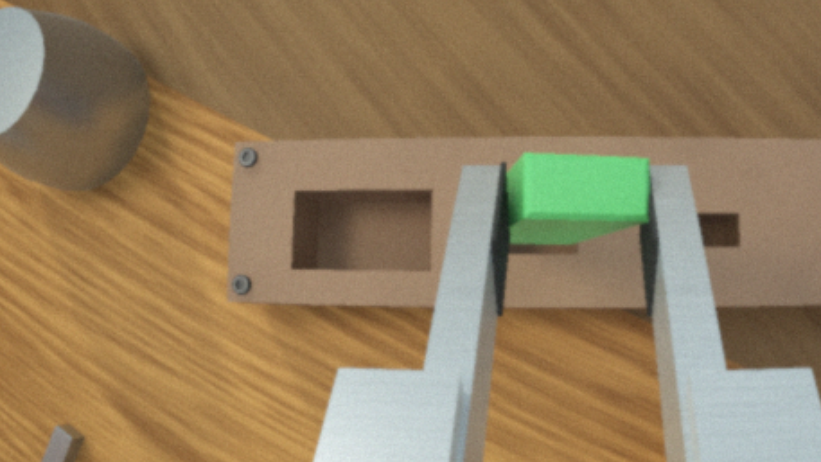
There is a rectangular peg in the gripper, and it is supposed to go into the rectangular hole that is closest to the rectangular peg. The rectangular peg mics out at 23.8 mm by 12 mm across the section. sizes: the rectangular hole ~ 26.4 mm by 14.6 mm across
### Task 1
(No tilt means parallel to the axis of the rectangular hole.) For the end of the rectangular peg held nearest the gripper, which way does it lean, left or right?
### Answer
right
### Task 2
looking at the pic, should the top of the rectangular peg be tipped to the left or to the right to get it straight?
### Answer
left
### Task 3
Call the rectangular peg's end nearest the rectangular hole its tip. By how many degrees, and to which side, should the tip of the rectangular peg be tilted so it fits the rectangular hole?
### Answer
12° to the right
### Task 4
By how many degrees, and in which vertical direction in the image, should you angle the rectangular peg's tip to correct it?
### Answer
2° down
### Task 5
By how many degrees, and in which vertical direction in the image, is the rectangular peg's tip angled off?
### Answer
2° up
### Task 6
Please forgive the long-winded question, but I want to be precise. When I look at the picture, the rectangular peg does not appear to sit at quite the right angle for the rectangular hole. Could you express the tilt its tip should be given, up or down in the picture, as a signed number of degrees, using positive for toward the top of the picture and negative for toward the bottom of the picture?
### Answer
-2°
